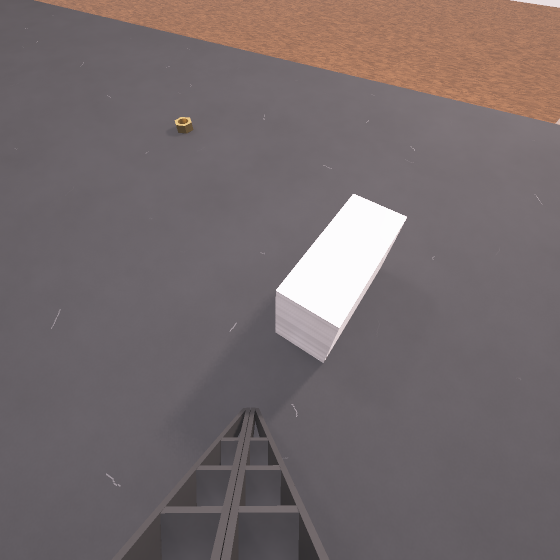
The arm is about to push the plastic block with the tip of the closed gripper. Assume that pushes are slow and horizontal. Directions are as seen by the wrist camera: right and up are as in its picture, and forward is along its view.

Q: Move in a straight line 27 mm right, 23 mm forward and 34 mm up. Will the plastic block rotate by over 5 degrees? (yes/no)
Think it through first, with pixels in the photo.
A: The push goes from (250, 413) to (311, 322).
In the photo, it goes mostly up.
The center of mass is at (338, 277). Projected to the push's height, it's at (334, 290).
The push's line passes through the center of mass.
Pushing up, through the center of mass, slides it with almost no turn.
Answer: no
